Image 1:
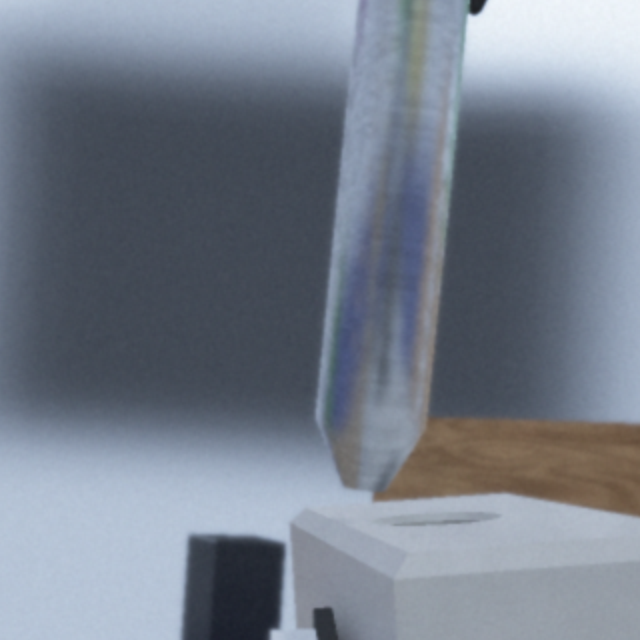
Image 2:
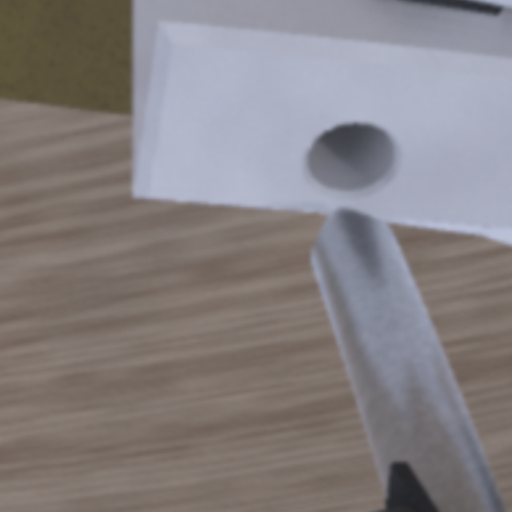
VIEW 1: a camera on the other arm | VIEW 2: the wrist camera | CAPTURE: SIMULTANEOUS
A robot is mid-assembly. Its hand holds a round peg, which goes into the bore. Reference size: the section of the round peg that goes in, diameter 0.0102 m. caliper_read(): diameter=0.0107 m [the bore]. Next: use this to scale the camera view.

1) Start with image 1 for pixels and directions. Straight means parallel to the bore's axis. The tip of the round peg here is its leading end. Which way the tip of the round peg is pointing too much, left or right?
It points too much to the left.
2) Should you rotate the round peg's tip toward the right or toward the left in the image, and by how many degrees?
Toward the right, 9.5°
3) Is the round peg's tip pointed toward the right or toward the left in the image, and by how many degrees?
Toward the left, 9.5°
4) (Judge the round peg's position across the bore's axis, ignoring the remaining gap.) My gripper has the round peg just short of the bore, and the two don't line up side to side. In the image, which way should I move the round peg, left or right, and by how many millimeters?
Right, 6 mm
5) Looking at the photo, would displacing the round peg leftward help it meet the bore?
No
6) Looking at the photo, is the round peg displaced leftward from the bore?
Yes
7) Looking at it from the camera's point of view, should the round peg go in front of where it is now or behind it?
behind
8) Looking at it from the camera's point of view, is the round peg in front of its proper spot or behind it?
front
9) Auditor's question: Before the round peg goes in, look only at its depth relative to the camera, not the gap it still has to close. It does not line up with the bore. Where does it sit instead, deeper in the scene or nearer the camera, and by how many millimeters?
Nearer the camera, 1 mm
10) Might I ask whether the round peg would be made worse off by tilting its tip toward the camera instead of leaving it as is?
No
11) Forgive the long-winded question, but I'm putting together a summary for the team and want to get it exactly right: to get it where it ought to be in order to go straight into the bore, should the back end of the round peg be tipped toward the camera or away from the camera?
Away
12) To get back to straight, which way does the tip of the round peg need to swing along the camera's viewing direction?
Toward the camera
